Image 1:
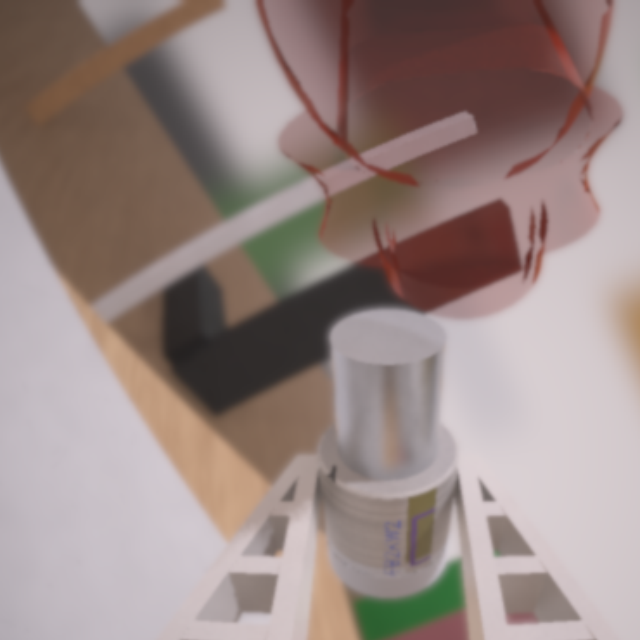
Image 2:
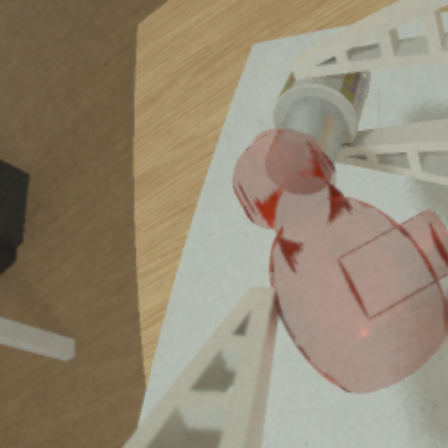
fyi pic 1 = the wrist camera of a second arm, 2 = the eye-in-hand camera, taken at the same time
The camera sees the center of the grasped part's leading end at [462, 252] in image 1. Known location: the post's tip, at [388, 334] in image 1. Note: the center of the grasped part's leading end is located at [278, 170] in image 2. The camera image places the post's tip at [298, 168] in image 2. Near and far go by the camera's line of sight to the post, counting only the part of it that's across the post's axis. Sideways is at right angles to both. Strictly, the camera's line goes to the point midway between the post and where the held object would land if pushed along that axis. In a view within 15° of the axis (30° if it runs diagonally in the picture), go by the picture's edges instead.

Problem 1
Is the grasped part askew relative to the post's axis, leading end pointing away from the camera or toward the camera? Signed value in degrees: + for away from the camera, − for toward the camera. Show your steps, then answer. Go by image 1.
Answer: If it were straight, the grasped part would be seen about 70° from end-on
It's seen about 36° from end-on
Its tail end leans 70 - 36 = 34° toward the camera, so its leading end points away from the camera
Answer: 34
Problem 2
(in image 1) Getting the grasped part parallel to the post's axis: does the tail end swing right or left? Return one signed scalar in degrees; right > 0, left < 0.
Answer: 7
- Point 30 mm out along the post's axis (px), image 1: [388, 146]
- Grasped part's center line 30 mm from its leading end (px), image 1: [447, 86]
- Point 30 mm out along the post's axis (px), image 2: [271, 247]
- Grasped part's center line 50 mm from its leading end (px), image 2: [374, 322]
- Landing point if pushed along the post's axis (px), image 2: [291, 136]
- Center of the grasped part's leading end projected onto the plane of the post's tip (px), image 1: [456, 340]
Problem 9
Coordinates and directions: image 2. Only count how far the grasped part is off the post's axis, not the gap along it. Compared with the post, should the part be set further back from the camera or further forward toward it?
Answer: Further back
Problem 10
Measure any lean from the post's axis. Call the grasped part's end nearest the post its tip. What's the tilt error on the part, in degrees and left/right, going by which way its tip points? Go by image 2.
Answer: 32° left
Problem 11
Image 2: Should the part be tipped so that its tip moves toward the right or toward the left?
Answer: Its tip should move toward the right.
